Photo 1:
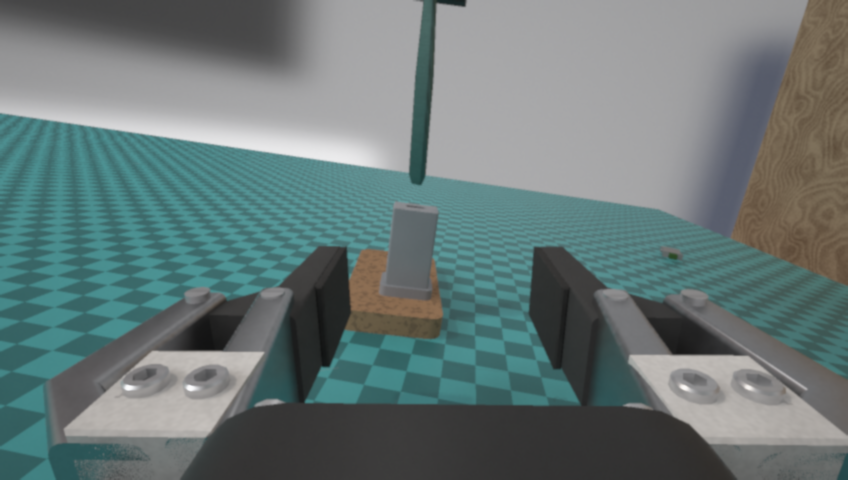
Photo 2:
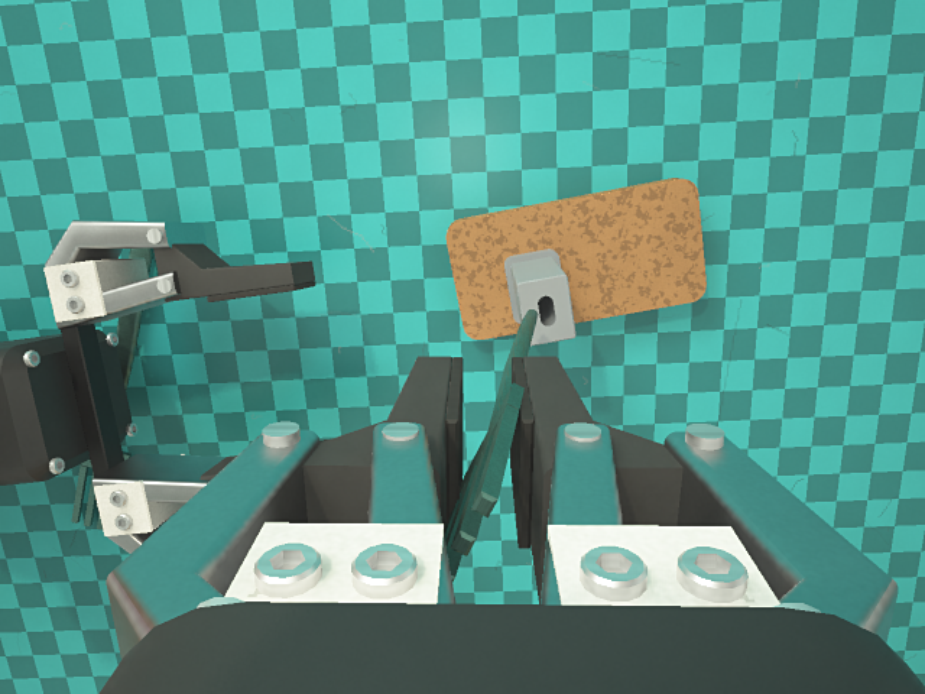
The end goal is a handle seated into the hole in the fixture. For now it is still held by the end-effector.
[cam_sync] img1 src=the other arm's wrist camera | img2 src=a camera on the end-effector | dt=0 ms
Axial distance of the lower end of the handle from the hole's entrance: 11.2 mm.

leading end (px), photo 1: (416, 184)
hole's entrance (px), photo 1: (416, 207)
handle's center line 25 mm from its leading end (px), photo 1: (420, 125)
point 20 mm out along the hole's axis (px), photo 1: (421, 162)
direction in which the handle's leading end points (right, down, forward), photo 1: [-0.08, 0.92, 0.39]
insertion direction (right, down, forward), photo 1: [-0.13, 0.96, 0.25]
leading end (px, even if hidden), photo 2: (529, 319)
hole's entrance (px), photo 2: (546, 311)
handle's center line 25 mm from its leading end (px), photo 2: (522, 340)
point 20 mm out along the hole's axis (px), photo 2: (554, 327)
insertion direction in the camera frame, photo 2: [0.01, -0.28, 0.96]
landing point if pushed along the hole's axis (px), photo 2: (526, 310)
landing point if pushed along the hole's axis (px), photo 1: (413, 209)
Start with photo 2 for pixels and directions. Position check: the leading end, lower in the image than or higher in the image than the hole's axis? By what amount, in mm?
0.2 mm higher
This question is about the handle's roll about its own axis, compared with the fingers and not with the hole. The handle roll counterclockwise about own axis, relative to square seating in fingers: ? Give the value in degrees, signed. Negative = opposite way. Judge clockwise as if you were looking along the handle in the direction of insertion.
-25
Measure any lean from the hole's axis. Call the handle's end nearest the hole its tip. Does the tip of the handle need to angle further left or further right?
Further left
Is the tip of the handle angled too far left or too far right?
Too far right
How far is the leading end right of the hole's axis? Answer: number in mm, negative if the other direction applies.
-6.3
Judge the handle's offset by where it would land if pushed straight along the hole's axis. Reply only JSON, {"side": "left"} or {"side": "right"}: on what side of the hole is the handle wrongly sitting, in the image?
{"side": "left"}
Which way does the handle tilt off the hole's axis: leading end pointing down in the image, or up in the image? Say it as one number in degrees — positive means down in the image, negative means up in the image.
2
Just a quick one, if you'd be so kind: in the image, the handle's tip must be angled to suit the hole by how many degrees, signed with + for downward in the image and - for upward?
-2°
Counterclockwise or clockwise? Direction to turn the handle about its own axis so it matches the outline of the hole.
counterclockwise
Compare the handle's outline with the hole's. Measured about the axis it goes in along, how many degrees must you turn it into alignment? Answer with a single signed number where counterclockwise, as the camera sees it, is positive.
+36 degrees
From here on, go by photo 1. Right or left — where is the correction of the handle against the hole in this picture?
Right
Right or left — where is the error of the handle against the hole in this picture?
Left
